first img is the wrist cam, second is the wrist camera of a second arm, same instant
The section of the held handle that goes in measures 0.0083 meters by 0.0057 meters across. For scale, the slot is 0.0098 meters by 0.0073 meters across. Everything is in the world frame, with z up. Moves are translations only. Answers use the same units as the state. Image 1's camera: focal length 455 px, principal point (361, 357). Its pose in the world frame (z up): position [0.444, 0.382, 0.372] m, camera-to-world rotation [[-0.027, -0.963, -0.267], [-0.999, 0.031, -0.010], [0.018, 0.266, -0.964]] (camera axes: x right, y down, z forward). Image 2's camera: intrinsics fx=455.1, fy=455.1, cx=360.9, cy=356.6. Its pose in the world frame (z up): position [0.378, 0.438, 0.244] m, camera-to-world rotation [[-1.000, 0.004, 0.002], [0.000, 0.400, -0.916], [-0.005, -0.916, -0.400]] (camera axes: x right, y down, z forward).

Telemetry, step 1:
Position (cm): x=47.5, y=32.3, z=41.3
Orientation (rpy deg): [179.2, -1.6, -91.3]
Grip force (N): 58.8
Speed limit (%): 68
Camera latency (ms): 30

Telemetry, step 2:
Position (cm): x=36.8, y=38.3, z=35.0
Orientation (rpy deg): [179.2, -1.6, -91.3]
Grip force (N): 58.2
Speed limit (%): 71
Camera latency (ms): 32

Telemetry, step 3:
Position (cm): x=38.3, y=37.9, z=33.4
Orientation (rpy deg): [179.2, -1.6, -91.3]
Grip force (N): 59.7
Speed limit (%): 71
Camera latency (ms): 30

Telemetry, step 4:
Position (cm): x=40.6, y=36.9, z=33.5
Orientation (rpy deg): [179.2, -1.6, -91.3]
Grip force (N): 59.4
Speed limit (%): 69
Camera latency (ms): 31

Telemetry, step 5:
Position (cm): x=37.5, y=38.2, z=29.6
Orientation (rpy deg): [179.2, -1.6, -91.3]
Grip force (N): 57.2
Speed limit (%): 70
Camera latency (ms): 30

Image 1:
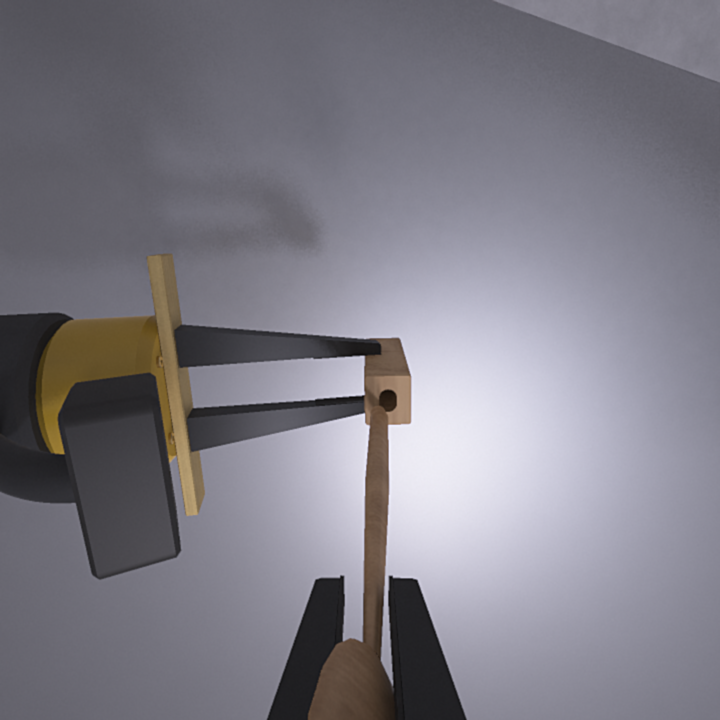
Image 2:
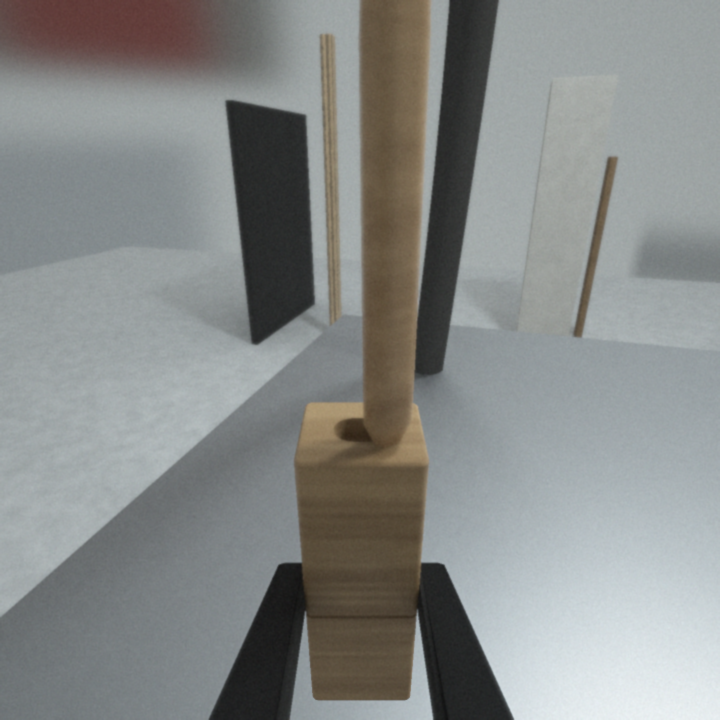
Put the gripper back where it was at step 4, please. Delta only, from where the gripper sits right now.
x=3.1, y=-1.3, z=3.9

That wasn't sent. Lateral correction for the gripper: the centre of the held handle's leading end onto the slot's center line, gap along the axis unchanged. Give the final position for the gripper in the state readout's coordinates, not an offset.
x=37.9, y=37.9, z=29.6
